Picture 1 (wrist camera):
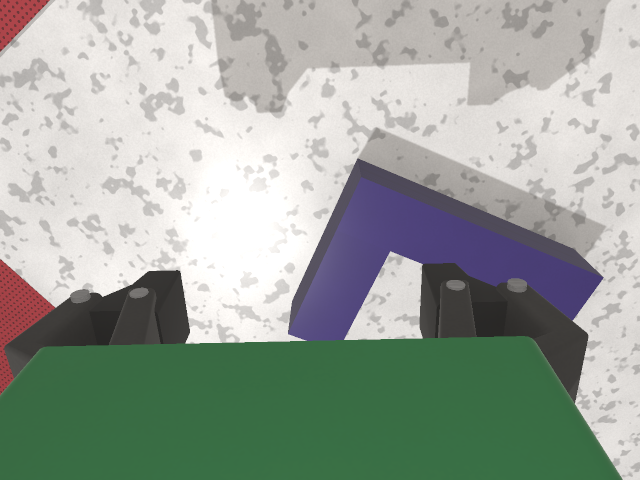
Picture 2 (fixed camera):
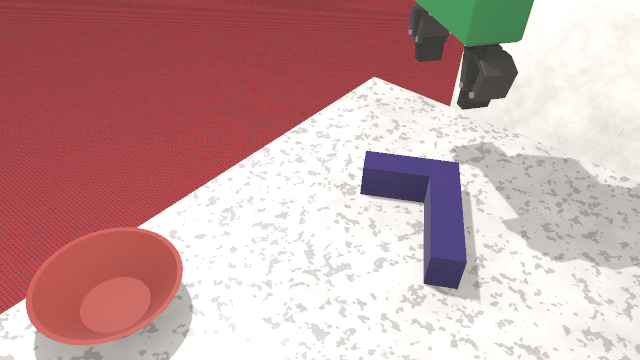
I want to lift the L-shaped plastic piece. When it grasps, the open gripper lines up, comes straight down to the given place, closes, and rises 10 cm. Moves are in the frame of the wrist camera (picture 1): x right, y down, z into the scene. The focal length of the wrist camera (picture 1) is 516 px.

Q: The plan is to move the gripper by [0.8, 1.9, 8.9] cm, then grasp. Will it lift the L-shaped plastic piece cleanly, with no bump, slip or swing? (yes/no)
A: yes

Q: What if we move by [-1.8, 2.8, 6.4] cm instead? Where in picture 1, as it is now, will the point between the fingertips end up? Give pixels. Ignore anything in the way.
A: [264, 348]

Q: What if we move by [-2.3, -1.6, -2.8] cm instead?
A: [203, 247]

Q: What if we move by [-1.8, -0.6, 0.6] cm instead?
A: [244, 276]

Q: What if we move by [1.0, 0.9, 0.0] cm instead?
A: [334, 329]
